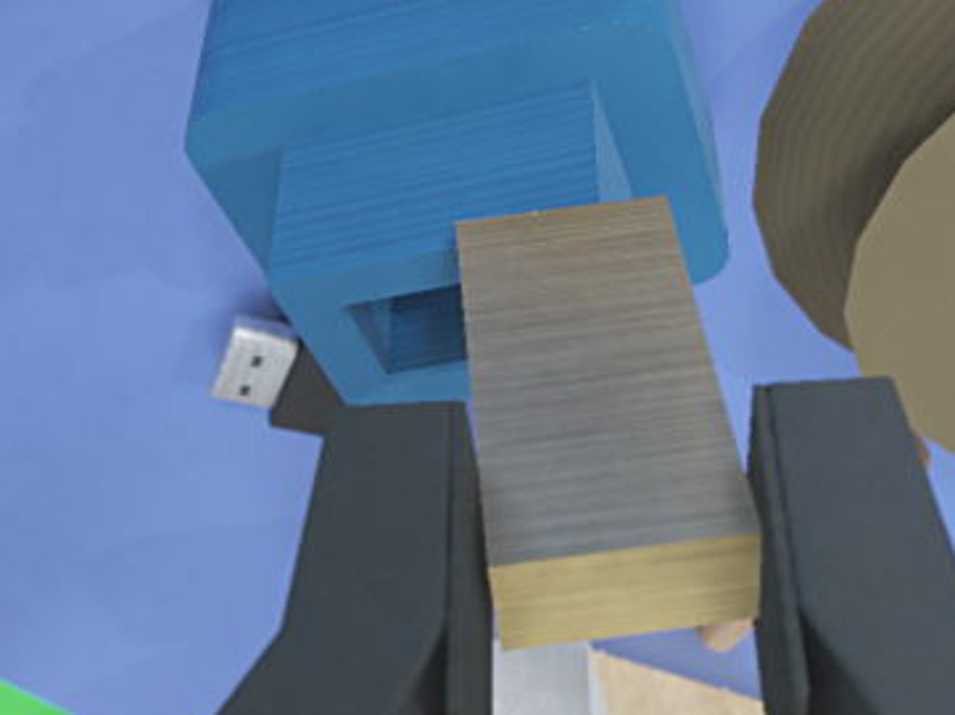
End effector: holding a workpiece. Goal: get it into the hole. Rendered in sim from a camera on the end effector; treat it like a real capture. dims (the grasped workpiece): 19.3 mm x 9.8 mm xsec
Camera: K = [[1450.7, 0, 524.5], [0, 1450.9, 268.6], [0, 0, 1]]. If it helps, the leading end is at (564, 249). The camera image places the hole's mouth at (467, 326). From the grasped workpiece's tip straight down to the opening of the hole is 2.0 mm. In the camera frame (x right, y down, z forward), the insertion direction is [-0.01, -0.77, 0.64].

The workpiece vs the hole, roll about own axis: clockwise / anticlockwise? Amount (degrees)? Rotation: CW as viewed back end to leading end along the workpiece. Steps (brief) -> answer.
Across its leading end, its midline runs from (461, 263) to (667, 236)
Matched to the hole, that would run from (466, 278) to (664, 220)
So it's rolled about 12° clockwise
Final answer: clockwise, 12°
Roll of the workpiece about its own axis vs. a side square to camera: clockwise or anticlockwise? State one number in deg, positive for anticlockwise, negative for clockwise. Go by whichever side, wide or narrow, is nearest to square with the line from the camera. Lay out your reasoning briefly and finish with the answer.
Across its leading end, its midline runs from (461, 263) to (667, 236)
Square to the camera, that would run from (462, 268) to (666, 230)
So it's rolled about 4° clockwise
Final answer: -4
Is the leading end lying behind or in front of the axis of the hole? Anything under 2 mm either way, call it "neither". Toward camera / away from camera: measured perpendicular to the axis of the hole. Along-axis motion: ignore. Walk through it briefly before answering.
Leading end at (564, 249), hole at (467, 326)
Gap along the axis ≈ 2.0 mm
Pushed straight in, it lands at (563, 234)
Its miss has a component of 91.3 px toward the viewer
Scale that way ≈ 6.48 px/mm
Offset = 91.3 / 6.48 = 14.1 mm
Final answer: in front
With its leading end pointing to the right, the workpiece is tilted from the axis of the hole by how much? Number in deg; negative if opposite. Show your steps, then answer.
Leading end at (564, 249)
30 mm back along its center line: (609, 490)
If it were straight, that would be at (575, 535)
The difference has a component of 31.2 px to the right
At about 12.72 px/mm, that's 31.2 / 12.72 = 2.5 mm
Its back end leans asin(2.5 / 30) = 5° that way, so its leading end points to the left
Final answer: -5
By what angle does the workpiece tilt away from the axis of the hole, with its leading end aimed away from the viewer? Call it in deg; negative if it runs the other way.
11
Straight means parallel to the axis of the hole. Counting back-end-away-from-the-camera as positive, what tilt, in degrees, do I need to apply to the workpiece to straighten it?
11 degrees
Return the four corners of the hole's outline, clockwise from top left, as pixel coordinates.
(343, 309), (556, 268), (587, 342), (386, 379)
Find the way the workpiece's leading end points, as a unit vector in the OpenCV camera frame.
[-0.09, -0.63, 0.77]
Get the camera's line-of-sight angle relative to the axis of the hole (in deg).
52°
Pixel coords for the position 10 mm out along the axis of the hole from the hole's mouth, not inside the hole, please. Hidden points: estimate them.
(466, 408)
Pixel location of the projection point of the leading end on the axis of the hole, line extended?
(467, 341)
